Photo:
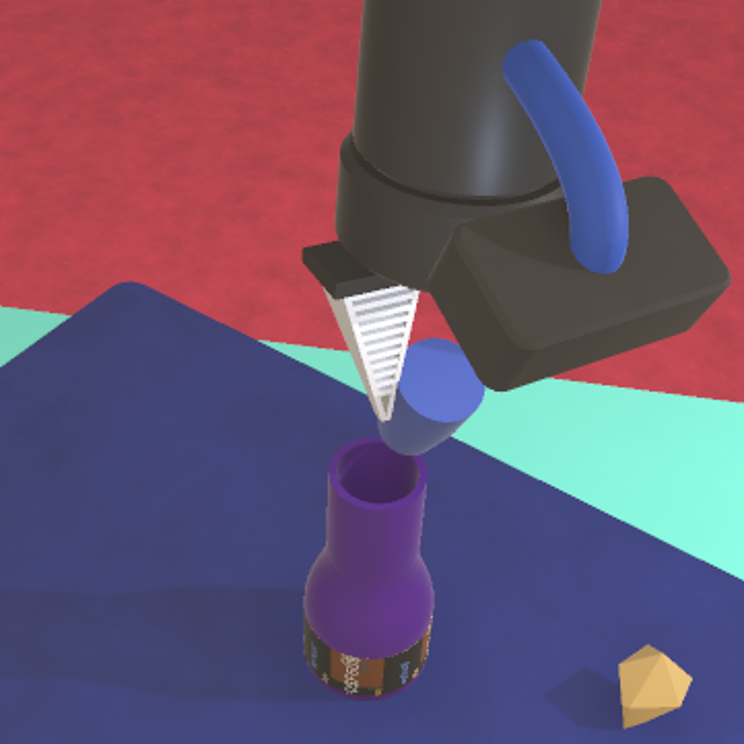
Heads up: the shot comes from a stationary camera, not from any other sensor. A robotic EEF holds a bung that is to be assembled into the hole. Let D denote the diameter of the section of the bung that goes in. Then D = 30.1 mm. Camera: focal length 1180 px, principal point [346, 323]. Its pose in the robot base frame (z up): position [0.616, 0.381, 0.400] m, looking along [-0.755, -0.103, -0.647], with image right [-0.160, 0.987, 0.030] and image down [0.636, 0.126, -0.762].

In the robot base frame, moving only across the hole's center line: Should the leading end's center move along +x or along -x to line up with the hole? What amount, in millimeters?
+x, 15 mm
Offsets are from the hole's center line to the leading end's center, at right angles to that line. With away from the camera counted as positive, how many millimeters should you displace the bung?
-14 mm
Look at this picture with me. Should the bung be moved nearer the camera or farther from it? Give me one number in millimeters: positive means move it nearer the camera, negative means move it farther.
+14 mm
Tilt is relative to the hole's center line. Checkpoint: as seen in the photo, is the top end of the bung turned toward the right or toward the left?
right
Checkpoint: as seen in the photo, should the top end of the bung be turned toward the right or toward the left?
left
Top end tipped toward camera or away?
toward
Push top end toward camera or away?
away
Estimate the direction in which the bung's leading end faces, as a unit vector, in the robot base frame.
[-0.32, -0.25, -0.91]
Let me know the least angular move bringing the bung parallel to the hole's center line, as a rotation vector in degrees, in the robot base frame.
[15, -19, 0]
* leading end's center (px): [407, 426]
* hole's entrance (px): [377, 472]
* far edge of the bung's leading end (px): [412, 399]
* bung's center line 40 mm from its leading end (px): [439, 382]
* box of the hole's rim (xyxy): [336, 442, 418, 503]
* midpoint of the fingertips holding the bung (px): [425, 405]
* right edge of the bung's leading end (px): [437, 432]
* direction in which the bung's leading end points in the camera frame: [-0.23, 0.46, 0.86]
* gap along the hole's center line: 11 mm
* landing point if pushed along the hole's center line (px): [405, 447]
